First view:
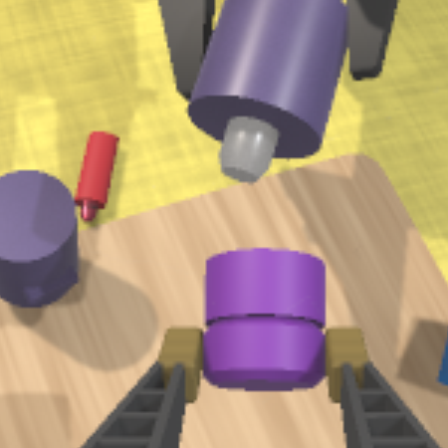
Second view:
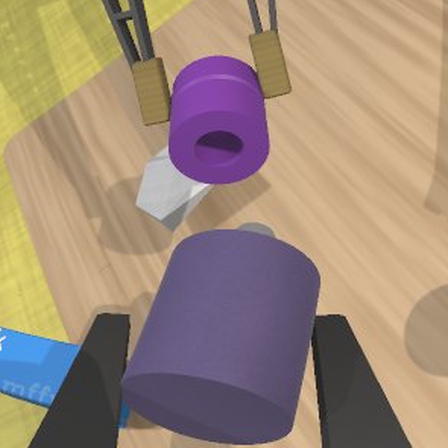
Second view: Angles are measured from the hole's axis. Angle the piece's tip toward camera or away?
away
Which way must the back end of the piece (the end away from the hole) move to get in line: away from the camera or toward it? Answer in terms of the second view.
Toward it
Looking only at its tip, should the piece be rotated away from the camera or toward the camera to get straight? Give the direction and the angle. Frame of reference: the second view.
Away from the camera, 1.8°
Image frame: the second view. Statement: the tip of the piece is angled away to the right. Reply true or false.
true
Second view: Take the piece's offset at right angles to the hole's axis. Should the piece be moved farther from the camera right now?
No
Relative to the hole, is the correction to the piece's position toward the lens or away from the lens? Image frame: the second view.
Toward the lens
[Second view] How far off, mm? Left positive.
-7 mm
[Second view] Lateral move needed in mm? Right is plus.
-7 mm
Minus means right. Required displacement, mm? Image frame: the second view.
7 mm
